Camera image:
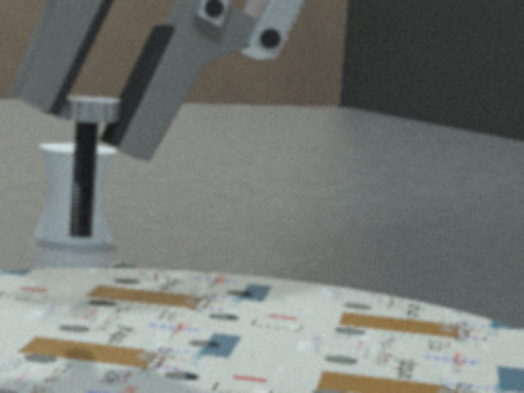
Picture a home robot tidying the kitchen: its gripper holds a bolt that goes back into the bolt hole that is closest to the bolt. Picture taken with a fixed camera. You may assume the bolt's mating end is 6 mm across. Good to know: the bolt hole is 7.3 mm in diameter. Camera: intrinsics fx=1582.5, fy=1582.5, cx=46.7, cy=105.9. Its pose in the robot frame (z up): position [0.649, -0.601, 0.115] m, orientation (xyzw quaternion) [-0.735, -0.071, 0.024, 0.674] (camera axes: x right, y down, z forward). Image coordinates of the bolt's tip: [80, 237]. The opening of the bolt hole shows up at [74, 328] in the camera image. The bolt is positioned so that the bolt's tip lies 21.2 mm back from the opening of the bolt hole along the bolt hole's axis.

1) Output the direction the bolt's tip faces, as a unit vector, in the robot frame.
[0.00, 0.00, -1.00]

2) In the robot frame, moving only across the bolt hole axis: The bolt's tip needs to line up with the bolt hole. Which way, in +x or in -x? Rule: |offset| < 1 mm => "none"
none

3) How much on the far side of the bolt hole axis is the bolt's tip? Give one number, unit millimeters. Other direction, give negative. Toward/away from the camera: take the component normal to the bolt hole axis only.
-0.6

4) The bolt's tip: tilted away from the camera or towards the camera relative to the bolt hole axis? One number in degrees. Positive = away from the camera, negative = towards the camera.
0

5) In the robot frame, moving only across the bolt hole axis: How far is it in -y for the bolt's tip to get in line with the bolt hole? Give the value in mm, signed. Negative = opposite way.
-0.6
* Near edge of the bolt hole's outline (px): [73, 332]
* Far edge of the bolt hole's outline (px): [74, 325]
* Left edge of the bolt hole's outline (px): [58, 327]
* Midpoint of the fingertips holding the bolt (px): [78, 128]
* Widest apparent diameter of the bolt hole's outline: 32 px
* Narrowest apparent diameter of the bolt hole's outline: 7 px
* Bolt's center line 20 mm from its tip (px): [85, 149]
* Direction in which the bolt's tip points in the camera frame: [-0.06, 0.99, 0.09]
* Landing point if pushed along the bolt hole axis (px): [74, 329]
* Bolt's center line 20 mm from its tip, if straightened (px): [85, 149]
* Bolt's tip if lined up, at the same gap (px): [79, 236]
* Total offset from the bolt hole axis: 0.6 mm
